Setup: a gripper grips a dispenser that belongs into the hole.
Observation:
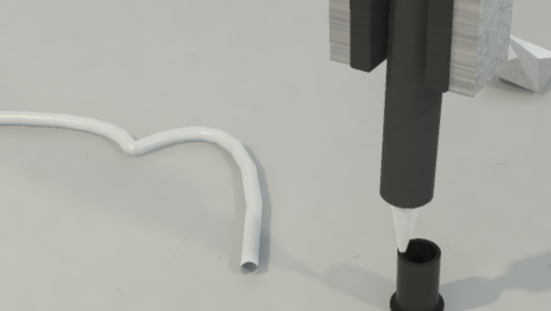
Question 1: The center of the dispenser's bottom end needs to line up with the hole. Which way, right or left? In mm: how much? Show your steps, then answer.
Leading end at (402, 250), hole at (419, 252)
Gap along the axis ≈ 2.2 mm
Pushed straight in, it lands at (402, 255)
Its miss has a component of 16.8 px left
Scale that way ≈ 3.19 px/mm
Offset = 16.8 / 3.19 = 5.3 mm
Answer: 5.3 mm right

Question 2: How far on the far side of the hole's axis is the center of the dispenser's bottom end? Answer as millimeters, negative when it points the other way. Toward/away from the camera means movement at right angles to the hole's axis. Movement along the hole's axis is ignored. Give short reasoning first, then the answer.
Leading end at (402, 250), hole at (419, 252)
Gap along the axis ≈ 2.2 mm
Pushed straight in, it lands at (402, 255)
Its miss has a component of 4.3 px closer to the camera
Scale that way ≈ 2.04 px/mm
Offset = 4.3 / 2.04 = 2.1 mm
Answer: -2.1

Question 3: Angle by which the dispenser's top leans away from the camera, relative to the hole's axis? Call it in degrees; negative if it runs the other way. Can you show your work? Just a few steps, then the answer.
Leading end at (402, 250)
50 mm back along its center line: (412, 106)
If it were straight, that would be at (406, 110)
The difference has a component of 4.1 px farther from the camera
At about 1.75 px/mm, that's 4.1 / 1.75 = 2.3 mm
Its top leans asin(2.3 / 50) = 3° that way, so its leading end points closer to the camera
Answer: 3

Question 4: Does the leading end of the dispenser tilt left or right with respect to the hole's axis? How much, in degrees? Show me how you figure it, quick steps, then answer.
Leading end at (402, 250)
50 mm back along its center line: (412, 106)
If it were straight, that would be at (406, 110)
The difference has a component of 6.2 px right
At about 3.53 px/mm, that's 6.2 / 3.53 = 1.8 mm
Its top leans asin(1.8 / 50) = 2° that way, so its leading end points left
Answer: 2° left
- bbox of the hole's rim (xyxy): [401, 241, 436, 263]
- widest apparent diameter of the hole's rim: 35 px
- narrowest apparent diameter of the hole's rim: 22 px
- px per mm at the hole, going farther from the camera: 2.0
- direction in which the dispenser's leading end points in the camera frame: [-0.06, 0.88, 0.46]
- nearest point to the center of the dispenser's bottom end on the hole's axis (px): (419, 246)
